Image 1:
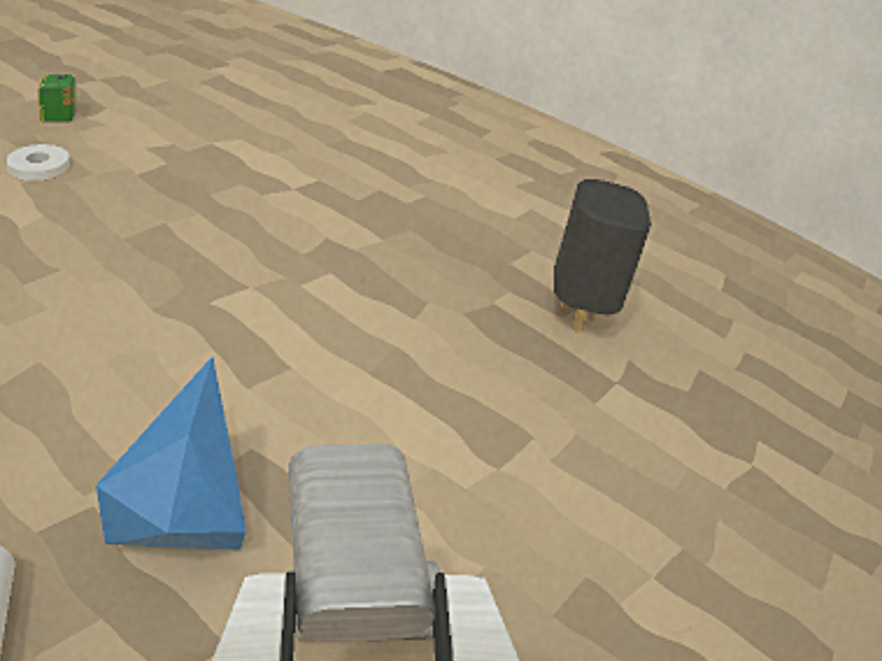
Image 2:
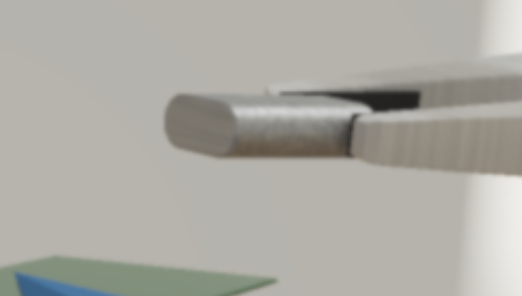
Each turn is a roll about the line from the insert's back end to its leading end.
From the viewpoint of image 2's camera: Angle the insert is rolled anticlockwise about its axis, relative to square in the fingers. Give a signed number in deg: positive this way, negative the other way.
2
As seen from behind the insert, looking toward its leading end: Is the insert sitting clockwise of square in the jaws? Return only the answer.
yes
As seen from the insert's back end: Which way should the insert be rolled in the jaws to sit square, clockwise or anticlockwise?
anticlockwise
